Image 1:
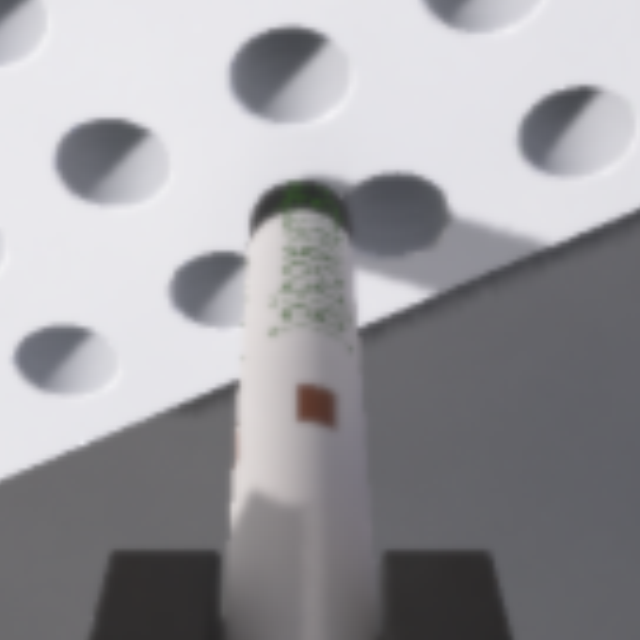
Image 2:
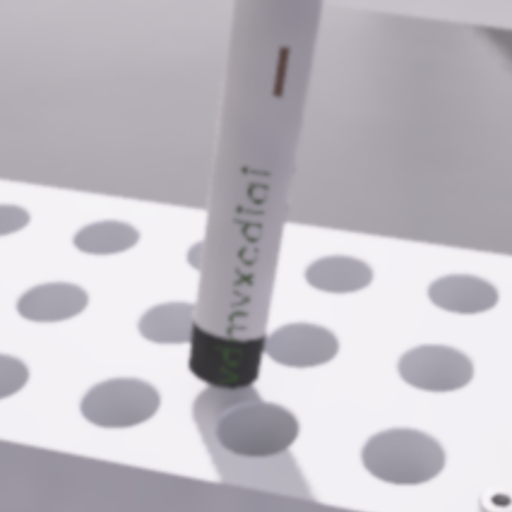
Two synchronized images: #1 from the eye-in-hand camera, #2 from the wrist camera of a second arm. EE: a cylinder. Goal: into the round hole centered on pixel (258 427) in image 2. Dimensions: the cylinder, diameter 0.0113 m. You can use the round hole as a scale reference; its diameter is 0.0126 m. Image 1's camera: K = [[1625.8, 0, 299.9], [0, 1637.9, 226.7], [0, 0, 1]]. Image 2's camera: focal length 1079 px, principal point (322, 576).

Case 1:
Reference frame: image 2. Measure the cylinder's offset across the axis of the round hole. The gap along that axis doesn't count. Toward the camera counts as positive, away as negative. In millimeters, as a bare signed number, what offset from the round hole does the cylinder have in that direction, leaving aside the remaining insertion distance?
-9.7

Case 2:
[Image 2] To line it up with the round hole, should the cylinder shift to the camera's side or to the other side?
the camera's side

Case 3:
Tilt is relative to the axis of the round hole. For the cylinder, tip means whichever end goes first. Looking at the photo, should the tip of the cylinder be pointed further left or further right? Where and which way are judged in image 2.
It should be pointed further right.

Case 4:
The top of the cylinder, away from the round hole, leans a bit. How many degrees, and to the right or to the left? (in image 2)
12° to the right

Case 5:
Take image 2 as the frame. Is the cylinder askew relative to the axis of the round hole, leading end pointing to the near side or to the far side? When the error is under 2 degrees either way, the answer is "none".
Near side

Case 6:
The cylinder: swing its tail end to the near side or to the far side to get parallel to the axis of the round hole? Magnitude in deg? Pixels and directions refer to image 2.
Near side, 10 degrees

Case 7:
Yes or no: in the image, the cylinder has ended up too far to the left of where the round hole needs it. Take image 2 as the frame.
Yes

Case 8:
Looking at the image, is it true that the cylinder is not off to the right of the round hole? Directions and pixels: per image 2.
Yes
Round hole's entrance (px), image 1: (394, 217)
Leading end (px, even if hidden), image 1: (300, 223)
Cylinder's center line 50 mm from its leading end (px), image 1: (300, 493)
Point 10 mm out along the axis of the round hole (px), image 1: (399, 279)
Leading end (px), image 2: (223, 373)
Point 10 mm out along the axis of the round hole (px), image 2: (255, 373)
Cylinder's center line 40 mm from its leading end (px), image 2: (263, 101)
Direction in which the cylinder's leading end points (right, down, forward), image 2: [-0.19, 0.80, 0.57]
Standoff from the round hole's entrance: 3.2 mm
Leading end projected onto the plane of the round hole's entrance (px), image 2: (224, 390)
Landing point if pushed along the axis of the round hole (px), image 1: (299, 204)

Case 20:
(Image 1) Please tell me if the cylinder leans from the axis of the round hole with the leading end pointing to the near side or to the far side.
Far side

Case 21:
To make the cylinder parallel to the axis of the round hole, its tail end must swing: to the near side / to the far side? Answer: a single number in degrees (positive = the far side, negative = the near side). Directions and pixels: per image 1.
16
